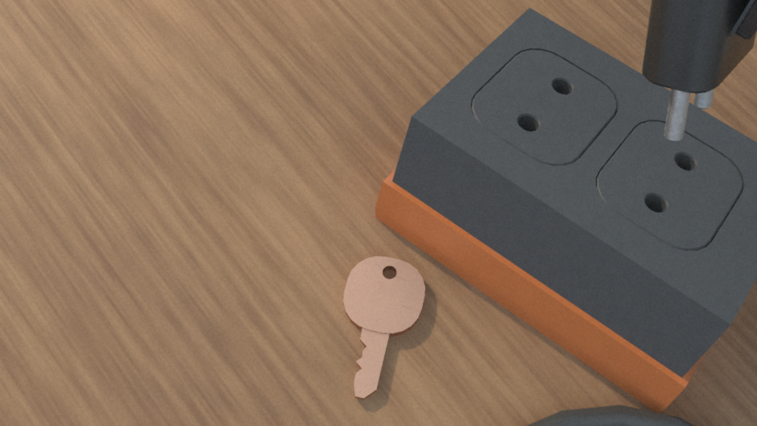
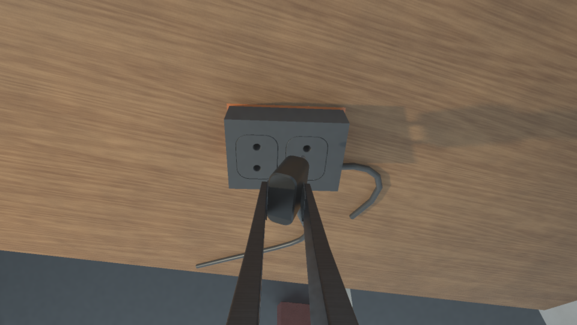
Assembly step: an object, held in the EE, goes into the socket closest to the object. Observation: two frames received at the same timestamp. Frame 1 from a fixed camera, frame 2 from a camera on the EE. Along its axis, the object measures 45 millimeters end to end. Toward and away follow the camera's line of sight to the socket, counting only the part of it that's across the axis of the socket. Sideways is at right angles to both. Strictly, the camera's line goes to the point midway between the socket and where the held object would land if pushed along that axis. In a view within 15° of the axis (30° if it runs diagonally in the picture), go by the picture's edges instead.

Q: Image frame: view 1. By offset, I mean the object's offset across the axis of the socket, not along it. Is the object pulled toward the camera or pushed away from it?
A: pushed
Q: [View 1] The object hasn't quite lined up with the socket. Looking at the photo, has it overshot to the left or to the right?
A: It has overshot to the left.
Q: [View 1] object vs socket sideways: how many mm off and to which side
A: 4.6 mm, left
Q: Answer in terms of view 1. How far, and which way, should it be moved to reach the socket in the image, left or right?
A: 4.6 mm right
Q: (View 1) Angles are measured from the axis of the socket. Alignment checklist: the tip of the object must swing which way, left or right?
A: left
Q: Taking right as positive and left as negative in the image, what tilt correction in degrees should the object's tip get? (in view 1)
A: -20°
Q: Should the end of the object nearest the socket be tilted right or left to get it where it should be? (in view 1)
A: left
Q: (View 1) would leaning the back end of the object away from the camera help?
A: no
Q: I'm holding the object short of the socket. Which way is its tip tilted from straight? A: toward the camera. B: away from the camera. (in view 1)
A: A
